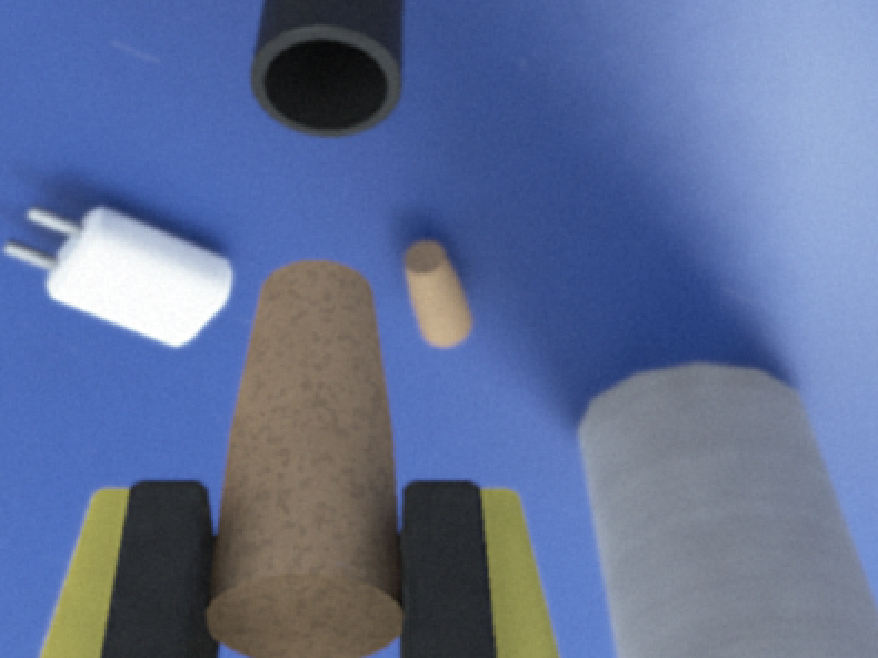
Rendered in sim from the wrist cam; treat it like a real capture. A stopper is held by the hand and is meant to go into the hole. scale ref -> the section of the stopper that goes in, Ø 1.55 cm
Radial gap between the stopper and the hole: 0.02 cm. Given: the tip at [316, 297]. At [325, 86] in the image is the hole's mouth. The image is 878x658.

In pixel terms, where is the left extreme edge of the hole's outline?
[263, 80]
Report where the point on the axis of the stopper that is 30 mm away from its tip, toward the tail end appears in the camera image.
[306, 587]
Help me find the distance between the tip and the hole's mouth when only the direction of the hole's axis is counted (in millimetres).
29.8 mm
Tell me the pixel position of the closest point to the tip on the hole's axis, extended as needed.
[305, 281]
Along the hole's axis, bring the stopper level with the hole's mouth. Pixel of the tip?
[334, 101]
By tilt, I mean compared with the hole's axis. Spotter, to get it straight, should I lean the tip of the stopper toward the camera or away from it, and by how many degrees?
Toward the camera, 2°
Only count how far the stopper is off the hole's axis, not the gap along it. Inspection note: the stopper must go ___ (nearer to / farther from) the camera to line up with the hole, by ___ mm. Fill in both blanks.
Nearer to, 2.5 mm
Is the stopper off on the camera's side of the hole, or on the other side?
the other side
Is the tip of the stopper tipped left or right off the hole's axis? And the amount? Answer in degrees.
left, 3°
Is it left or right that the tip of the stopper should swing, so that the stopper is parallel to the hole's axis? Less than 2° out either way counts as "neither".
right
